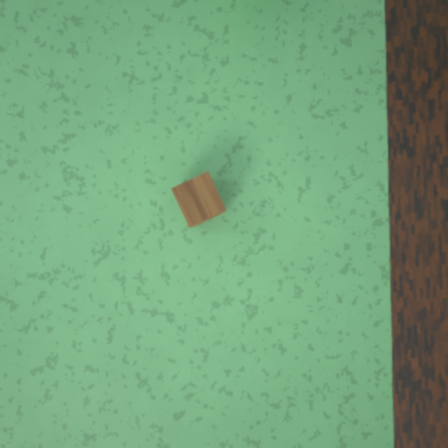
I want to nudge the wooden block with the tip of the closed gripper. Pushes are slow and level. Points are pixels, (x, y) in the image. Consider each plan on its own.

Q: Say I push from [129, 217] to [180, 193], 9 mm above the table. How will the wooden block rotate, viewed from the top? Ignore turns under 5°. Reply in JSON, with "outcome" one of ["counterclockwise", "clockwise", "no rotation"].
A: {"outcome": "clockwise"}

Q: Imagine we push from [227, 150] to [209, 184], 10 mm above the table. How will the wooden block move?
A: It slides, and turns counterclockwise by about 10° (seen from above).

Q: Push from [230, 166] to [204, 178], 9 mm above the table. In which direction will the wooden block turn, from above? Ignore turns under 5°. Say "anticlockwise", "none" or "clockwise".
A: anticlockwise
